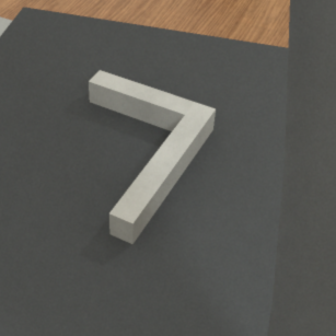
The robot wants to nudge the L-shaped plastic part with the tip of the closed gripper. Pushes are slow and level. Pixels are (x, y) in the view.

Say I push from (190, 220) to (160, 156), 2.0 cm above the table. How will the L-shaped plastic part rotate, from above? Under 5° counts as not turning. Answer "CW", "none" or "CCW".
CW
